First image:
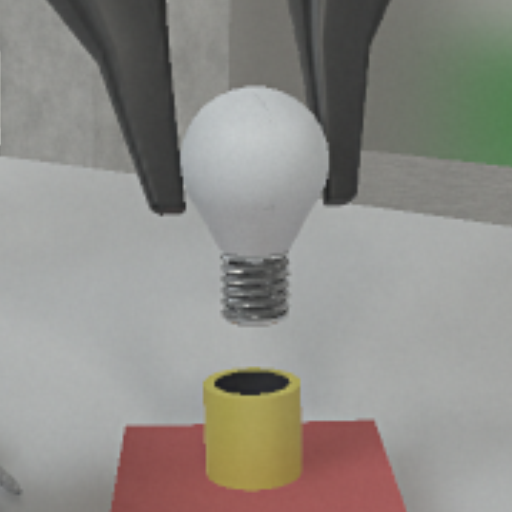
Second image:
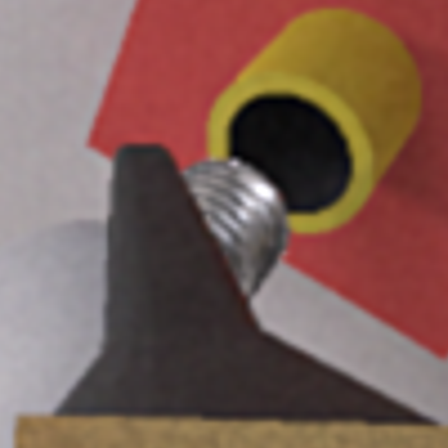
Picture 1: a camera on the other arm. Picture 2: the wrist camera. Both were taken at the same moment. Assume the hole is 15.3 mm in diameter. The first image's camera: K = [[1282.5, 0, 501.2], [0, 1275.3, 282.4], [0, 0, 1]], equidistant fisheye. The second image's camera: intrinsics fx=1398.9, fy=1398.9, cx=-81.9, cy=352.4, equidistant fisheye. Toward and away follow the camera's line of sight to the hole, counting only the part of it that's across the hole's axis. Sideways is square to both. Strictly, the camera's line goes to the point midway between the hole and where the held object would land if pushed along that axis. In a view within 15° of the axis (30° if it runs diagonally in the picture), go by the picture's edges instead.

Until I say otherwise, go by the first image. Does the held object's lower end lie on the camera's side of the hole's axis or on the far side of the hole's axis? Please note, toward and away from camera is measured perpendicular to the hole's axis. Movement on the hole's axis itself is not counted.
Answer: camera's side
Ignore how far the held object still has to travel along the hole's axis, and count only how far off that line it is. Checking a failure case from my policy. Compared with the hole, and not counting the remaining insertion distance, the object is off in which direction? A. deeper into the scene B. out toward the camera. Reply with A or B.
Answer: B
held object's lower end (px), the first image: (255, 317)
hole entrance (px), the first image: (251, 382)
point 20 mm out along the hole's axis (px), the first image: (250, 286)
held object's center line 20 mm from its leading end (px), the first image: (254, 217)
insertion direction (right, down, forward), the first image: [-0.04, 0.97, 0.24]
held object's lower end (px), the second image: (230, 215)
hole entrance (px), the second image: (288, 154)
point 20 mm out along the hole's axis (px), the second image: (217, 242)
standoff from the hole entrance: 13.9 mm
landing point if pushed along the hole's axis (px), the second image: (278, 156)
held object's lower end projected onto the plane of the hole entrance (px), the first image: (256, 383)
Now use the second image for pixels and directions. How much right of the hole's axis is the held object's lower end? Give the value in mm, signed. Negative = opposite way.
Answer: -0.7
